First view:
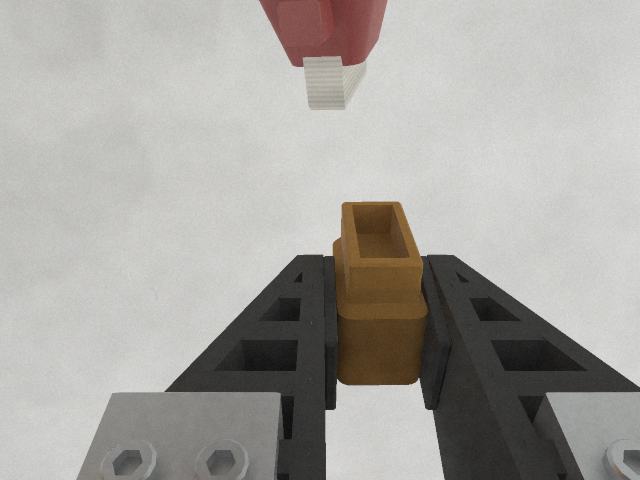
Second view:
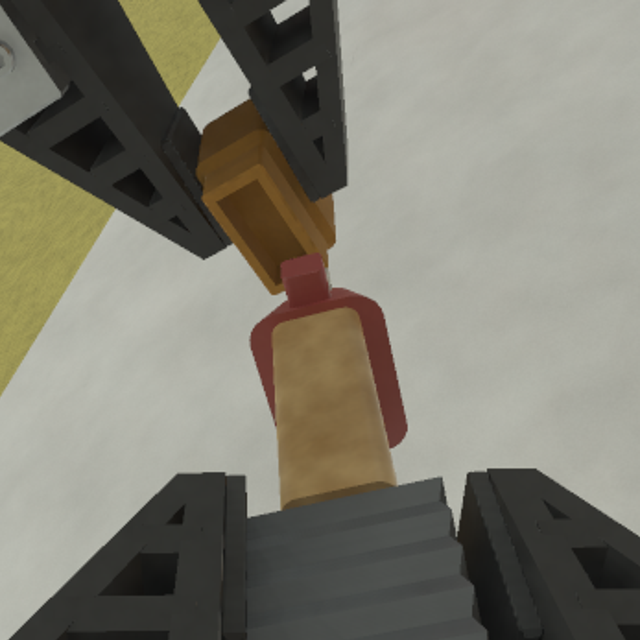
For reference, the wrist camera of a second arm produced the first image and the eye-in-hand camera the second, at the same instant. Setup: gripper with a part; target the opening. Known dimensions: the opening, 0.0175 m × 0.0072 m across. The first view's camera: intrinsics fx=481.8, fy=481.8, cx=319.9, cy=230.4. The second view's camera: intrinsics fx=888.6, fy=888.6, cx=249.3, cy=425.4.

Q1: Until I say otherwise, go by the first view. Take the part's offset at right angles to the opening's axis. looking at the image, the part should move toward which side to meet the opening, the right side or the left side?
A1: the right side
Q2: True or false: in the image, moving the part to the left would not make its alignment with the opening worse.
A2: False
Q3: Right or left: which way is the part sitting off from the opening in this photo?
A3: left
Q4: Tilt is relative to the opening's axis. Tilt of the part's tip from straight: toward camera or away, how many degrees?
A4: Away, 6°
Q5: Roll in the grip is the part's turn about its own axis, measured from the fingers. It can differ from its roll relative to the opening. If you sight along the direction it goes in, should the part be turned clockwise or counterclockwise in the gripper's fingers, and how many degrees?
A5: Clockwise, 15 degrees
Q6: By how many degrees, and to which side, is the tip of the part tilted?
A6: 5° to the right
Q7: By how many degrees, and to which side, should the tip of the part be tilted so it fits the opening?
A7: 5° to the left
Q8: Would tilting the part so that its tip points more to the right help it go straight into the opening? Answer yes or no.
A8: no
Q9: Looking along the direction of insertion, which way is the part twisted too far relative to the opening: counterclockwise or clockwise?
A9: clockwise
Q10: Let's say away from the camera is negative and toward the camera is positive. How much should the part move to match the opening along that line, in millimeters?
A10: +4 mm
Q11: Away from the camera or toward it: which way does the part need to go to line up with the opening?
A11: toward
